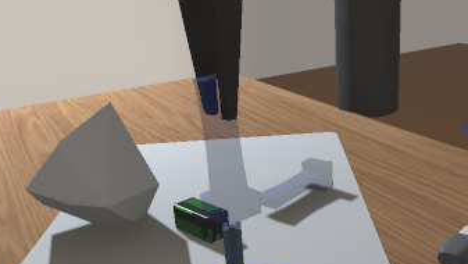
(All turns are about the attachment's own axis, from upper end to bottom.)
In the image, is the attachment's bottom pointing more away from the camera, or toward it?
Away
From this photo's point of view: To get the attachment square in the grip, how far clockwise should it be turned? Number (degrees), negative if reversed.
0
